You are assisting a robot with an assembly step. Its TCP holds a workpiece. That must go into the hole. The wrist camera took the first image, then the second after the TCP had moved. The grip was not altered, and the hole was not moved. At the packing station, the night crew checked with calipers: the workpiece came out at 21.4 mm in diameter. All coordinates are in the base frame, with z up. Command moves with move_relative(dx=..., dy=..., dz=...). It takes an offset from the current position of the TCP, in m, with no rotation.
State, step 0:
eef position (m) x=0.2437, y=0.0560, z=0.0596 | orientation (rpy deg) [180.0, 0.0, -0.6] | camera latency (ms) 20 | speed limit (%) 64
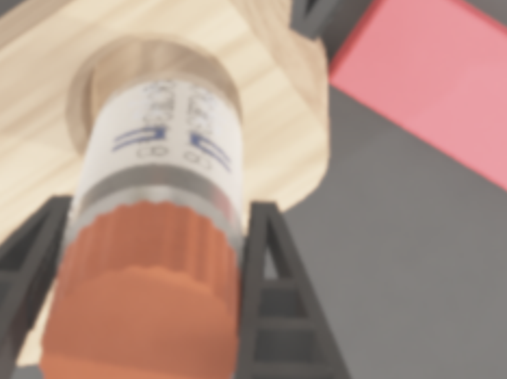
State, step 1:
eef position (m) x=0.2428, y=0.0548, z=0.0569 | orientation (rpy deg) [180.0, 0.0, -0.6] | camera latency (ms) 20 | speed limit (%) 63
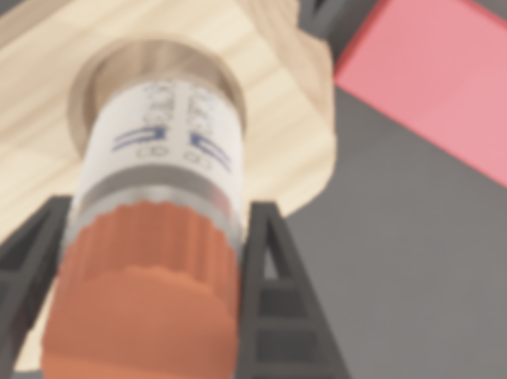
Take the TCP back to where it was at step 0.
move_relative(dx=0.0009, dy=0.0012, dz=0.0027)

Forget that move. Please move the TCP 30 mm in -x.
move_relative(dx=-0.0300, dy=0.0000, dz=0.0000)
